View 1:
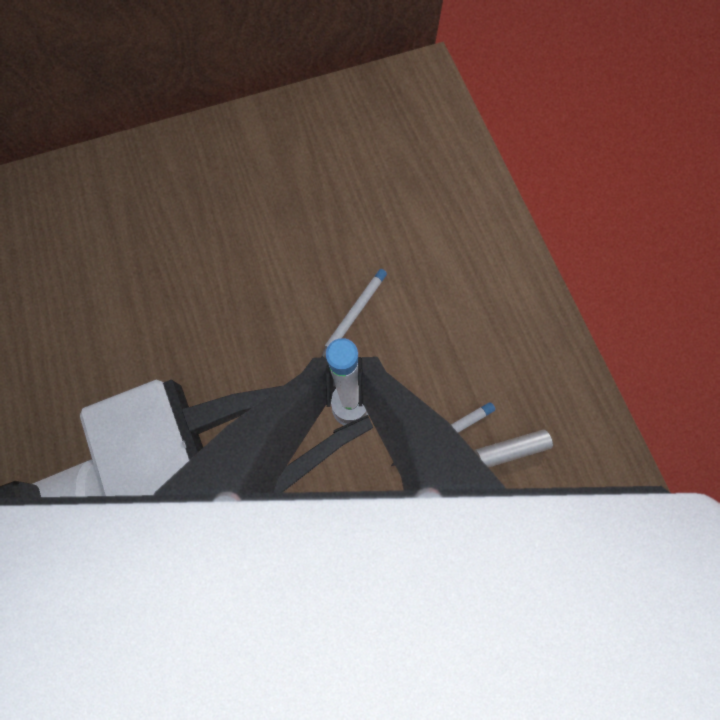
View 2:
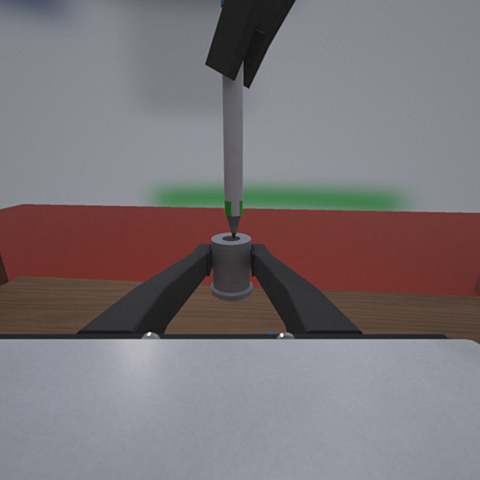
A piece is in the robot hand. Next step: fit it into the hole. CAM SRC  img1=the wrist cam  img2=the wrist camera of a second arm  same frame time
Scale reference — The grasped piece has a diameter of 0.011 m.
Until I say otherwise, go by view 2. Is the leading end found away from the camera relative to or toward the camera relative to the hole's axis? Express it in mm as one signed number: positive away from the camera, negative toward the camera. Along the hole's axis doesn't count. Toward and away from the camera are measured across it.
-0.6

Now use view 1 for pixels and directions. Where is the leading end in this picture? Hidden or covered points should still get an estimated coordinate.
(350, 403)

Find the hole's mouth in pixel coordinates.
(349, 401)

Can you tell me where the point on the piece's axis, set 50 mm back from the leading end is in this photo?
(348, 391)

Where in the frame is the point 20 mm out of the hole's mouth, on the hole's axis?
(349, 396)

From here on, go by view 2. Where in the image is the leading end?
(233, 238)

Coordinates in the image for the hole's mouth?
(231, 238)

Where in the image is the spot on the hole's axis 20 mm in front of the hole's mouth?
(230, 206)

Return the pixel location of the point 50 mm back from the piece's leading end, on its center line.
(233, 154)

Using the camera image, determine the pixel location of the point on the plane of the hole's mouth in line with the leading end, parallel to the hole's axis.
(233, 238)

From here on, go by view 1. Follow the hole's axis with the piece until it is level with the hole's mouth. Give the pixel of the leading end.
(350, 403)
